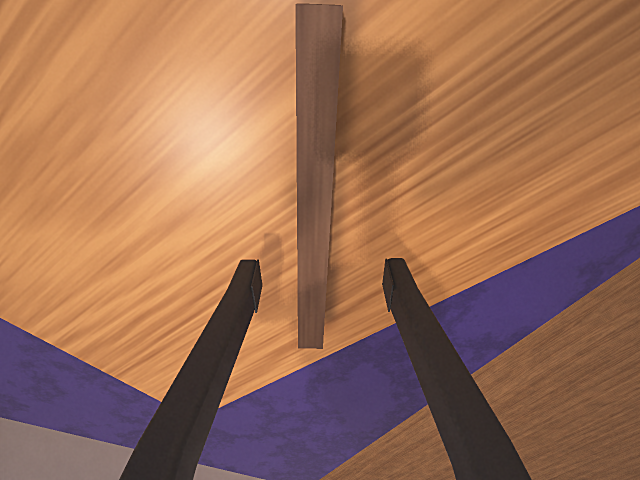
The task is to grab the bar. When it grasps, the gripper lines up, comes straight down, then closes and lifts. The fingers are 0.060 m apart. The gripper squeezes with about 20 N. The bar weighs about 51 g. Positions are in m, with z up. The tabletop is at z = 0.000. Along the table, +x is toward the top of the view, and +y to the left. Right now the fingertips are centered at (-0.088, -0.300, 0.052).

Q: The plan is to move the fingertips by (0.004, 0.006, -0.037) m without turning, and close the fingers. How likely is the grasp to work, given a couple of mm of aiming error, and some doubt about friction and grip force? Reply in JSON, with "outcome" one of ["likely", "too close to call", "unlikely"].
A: {"outcome": "likely"}
